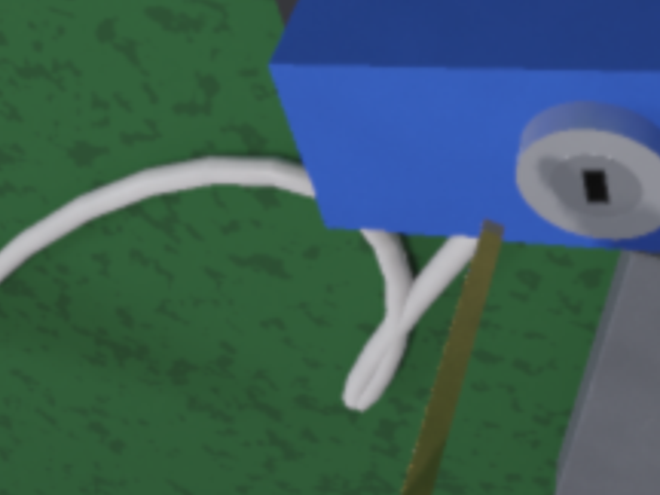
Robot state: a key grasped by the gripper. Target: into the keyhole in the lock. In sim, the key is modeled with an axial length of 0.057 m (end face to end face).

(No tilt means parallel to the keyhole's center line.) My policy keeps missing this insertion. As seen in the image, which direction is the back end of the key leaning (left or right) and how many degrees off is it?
Left, 5.7 degrees
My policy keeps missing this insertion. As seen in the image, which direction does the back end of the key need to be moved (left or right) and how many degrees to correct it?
Right, 5.7 degrees
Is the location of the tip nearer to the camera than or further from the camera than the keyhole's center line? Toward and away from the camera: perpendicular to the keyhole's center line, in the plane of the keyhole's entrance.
Nearer
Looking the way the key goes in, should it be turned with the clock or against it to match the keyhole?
Against it
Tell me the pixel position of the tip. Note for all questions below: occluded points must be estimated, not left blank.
(493, 226)
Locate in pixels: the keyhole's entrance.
(595, 186)
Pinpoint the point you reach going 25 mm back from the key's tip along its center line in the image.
(432, 436)
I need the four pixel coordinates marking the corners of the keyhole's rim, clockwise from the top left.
(581, 168), (605, 169), (610, 203), (586, 202)
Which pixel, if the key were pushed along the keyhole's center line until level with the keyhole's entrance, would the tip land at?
(508, 133)
